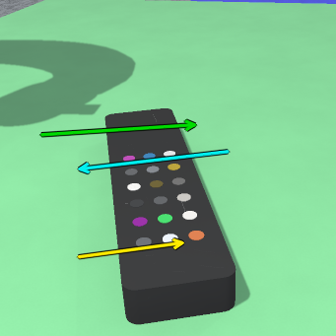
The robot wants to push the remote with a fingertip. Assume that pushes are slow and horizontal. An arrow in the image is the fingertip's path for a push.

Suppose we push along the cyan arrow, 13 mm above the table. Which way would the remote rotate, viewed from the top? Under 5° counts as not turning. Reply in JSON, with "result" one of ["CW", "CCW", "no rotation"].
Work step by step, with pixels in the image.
The push goes from (227, 151) to (79, 168).
In the image, it goes mostly left.
The center of mass is at (154, 187). Projected to the push's height, it's at (154, 182).
The push's line passes above the center of mass.
Pushing left, above the center of mass, turns it counterclockwise.
Answer: {"result": "CCW"}
